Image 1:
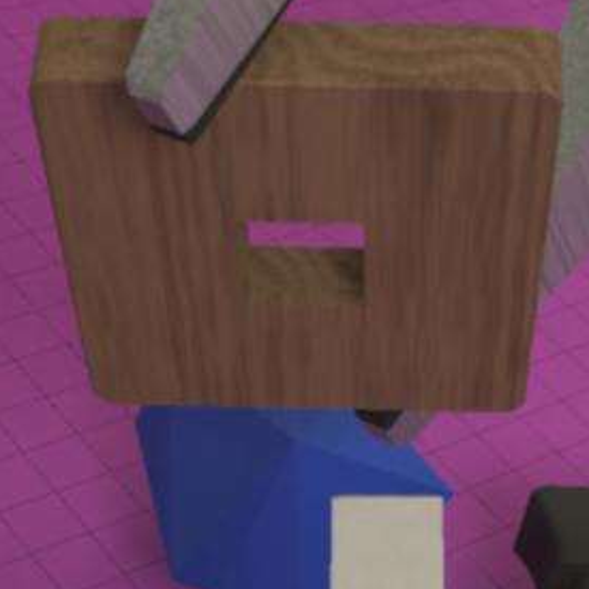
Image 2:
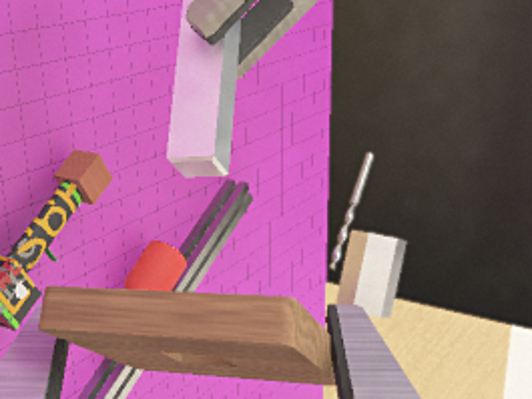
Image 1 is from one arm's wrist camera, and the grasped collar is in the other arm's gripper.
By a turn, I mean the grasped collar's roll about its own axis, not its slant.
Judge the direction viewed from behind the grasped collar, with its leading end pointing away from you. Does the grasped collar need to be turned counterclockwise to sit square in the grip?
no
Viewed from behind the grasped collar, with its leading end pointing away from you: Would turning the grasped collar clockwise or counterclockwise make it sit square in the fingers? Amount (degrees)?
clockwise, 19.5°
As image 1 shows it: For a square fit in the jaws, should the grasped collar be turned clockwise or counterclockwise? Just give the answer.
counterclockwise
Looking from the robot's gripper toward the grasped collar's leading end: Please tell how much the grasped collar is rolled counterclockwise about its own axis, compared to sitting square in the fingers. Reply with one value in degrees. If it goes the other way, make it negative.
19.5
